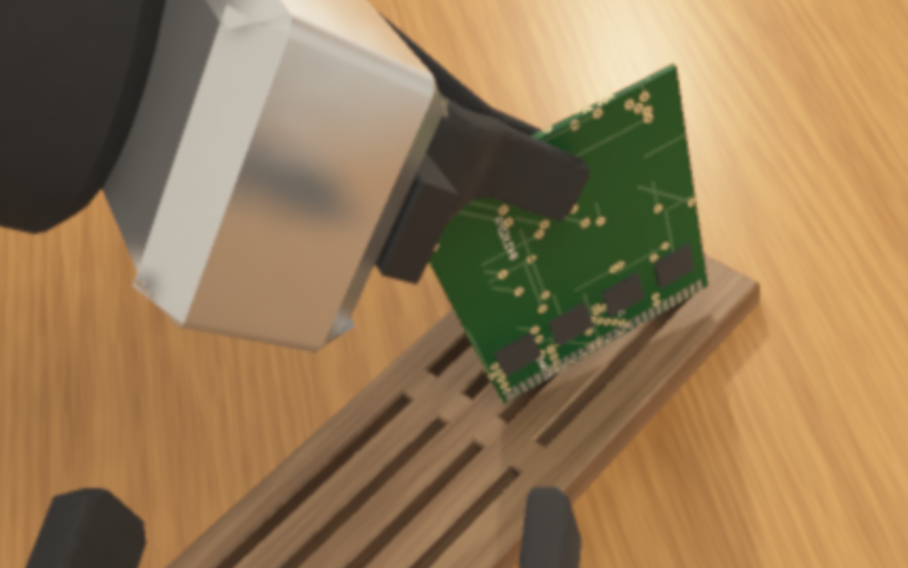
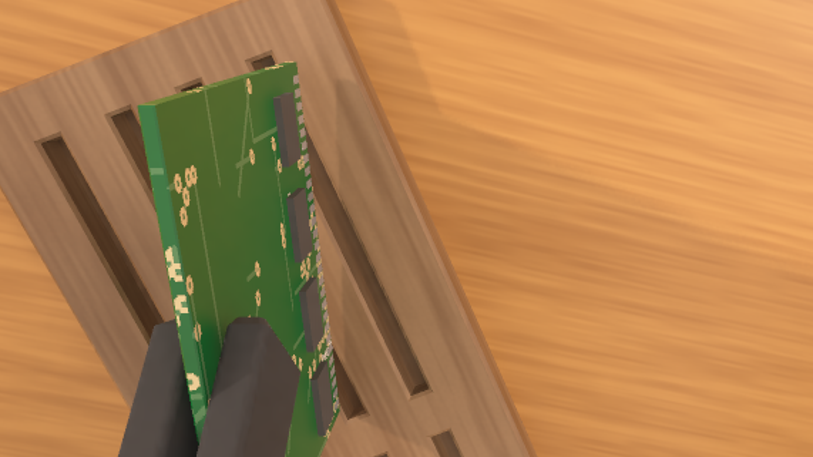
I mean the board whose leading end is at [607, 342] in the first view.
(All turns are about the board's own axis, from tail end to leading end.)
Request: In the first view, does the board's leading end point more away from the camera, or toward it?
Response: away
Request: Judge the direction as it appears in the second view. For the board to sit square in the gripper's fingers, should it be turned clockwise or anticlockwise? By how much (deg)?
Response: 0°
